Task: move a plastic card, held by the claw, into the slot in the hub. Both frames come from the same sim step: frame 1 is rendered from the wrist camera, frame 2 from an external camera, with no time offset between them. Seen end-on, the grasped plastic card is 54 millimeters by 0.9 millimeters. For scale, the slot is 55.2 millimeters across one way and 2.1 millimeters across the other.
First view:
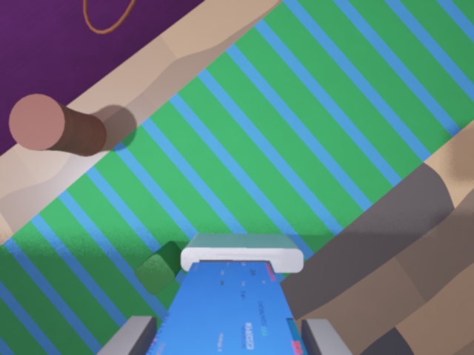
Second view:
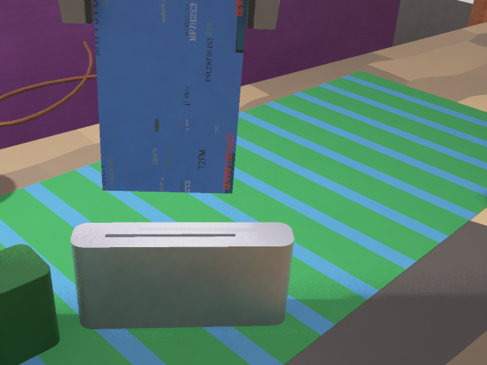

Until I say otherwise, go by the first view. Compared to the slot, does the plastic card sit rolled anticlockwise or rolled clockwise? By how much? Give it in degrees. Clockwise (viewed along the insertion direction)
0 degrees
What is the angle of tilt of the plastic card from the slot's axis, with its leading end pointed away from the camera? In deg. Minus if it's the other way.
0
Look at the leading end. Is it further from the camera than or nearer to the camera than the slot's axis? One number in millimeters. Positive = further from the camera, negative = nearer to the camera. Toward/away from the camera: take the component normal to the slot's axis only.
-5.6
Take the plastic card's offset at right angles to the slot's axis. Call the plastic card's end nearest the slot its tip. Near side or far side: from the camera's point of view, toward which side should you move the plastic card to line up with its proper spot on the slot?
Far side
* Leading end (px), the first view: (231, 262)
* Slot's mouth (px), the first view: (234, 261)
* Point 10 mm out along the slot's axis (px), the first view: (233, 266)
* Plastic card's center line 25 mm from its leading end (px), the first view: (231, 279)
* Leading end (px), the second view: (168, 191)
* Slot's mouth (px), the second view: (171, 235)
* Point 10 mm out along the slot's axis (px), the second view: (170, 215)
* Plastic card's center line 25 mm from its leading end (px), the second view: (169, 138)
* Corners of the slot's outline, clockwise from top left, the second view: (106, 234), (234, 233), (235, 236), (105, 237)
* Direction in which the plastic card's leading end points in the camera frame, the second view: [-0.08, 0.86, 0.51]
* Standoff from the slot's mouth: 18.3 mm
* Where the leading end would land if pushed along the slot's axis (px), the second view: (168, 227)
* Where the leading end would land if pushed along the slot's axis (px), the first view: (232, 253)
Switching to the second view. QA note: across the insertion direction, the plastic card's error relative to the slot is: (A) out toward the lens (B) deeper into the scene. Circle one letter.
B
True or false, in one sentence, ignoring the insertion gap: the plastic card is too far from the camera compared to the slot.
True, it is too far from the camera.
